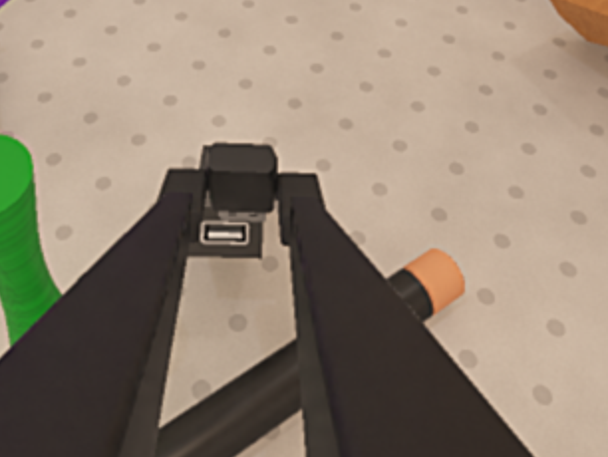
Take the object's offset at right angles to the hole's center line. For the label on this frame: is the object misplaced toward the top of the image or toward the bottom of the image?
Top
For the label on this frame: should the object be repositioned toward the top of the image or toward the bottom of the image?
Bottom
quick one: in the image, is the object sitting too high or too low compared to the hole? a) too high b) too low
a
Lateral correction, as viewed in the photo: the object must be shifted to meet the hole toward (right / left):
Left
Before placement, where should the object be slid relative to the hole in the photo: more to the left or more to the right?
It should be slid more to the left.
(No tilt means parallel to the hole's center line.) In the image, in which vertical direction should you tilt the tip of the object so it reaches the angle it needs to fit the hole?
Up
